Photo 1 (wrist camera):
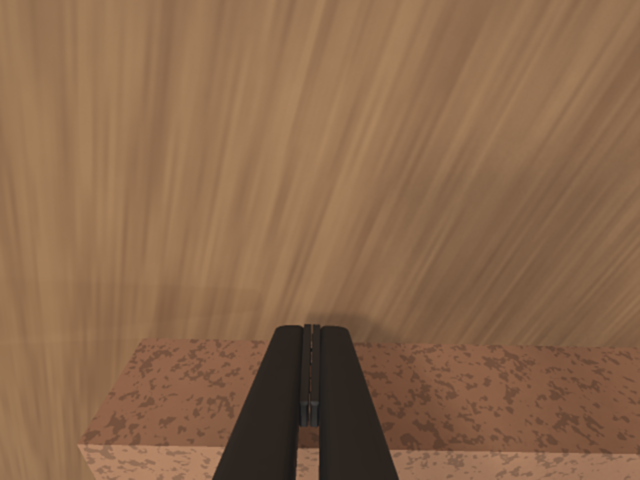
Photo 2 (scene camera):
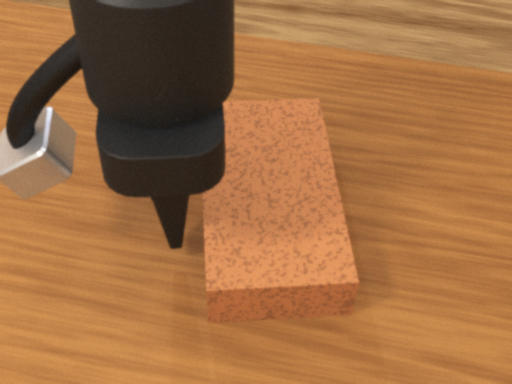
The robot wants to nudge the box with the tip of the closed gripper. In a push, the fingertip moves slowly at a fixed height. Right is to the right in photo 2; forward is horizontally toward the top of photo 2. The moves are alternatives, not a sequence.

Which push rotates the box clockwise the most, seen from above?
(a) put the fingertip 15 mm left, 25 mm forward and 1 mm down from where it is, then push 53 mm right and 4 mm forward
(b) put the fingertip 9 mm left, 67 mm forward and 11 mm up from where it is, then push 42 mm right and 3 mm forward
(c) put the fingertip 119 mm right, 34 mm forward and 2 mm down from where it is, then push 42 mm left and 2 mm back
(b)

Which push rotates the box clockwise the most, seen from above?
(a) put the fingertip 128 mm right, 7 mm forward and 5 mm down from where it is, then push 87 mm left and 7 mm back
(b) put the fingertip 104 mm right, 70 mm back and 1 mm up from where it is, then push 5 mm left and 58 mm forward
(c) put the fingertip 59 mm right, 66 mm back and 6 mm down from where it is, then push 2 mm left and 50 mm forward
(a)

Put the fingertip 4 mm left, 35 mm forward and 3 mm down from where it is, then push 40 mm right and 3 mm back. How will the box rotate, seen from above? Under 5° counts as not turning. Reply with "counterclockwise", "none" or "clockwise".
none

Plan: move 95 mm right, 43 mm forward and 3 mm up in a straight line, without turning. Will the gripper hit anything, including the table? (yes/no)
yes

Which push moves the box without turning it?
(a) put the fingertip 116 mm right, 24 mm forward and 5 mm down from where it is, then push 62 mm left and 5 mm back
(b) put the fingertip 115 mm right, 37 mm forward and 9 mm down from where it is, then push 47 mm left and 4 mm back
(b)

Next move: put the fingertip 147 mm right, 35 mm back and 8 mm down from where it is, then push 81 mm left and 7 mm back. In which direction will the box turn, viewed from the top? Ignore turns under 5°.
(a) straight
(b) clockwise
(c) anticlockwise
b

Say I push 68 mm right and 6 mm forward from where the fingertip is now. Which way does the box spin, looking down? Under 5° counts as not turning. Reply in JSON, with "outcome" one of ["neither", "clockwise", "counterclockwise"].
{"outcome": "counterclockwise"}

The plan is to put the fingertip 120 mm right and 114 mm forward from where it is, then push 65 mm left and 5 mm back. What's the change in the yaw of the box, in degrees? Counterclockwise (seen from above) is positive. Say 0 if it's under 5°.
21

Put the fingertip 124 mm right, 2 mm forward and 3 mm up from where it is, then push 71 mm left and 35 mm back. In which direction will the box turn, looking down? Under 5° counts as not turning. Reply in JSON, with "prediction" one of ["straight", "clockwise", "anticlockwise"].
{"prediction": "clockwise"}

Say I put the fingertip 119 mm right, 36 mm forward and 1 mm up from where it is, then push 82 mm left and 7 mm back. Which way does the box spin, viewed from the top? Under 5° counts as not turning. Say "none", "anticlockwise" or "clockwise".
none
